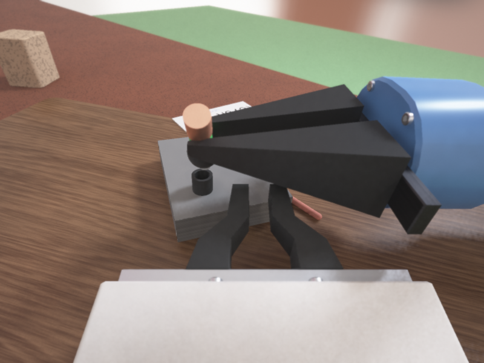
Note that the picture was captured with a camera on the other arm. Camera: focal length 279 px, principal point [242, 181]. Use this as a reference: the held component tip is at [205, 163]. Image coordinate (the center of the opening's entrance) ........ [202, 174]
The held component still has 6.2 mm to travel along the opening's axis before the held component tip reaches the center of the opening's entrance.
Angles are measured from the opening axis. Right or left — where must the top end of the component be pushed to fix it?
It must be pushed to the right.
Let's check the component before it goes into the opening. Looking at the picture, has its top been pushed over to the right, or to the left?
Left
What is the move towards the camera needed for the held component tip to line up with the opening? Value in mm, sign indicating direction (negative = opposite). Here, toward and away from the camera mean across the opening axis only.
2.0
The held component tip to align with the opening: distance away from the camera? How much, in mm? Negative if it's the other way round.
-2.0
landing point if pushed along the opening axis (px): [205, 172]
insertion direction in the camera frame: [-0.05, 0.78, 0.63]
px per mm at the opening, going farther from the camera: 1.1
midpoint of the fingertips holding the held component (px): [189, 137]
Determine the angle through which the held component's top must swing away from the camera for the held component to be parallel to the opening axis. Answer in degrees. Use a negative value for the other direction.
34
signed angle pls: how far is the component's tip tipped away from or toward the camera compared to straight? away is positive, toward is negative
+34°
